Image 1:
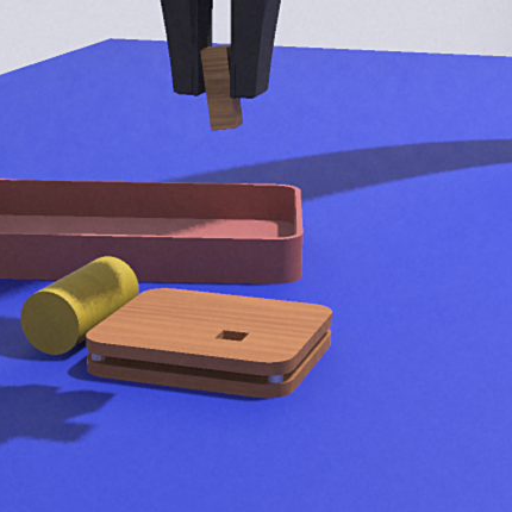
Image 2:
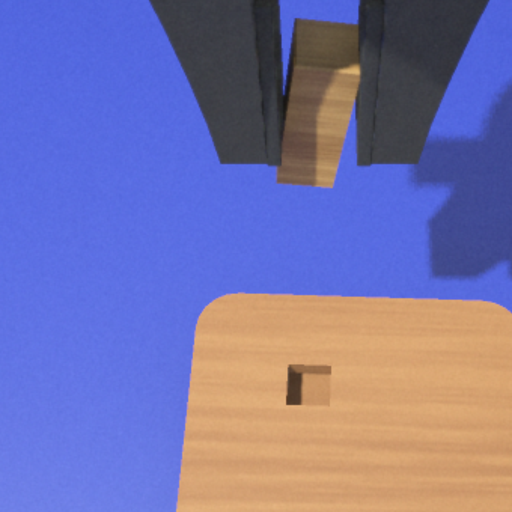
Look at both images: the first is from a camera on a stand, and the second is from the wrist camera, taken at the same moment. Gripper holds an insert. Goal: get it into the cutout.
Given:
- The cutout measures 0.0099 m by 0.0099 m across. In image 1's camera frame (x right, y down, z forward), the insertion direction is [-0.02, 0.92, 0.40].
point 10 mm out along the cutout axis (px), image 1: [232, 308]
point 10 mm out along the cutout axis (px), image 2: [308, 367]

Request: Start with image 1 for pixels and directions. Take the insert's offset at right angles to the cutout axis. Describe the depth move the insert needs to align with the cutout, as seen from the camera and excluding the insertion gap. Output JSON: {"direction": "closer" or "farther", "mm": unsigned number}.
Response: {"direction": "farther", "mm": 7.0}

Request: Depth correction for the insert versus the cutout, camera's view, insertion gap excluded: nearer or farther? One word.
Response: farther
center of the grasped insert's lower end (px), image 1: [227, 127]
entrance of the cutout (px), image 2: [308, 385]
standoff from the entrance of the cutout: 74.2 mm
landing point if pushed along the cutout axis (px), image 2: [309, 355]
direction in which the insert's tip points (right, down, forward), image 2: [-0.13, 0.45, 0.89]

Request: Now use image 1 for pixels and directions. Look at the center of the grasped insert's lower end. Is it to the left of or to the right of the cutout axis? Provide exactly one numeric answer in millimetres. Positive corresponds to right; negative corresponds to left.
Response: -2.1

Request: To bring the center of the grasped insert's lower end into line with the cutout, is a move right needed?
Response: yes
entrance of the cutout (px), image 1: [232, 335]

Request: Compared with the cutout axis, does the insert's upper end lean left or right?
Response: left

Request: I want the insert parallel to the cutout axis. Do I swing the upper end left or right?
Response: right
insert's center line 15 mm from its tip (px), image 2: [317, 98]
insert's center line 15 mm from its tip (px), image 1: [221, 80]
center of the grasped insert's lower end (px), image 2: [304, 163]
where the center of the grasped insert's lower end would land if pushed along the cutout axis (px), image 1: [225, 341]

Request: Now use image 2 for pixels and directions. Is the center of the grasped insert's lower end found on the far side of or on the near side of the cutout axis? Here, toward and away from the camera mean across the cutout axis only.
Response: far side

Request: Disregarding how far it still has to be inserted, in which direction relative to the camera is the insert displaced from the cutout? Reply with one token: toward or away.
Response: away
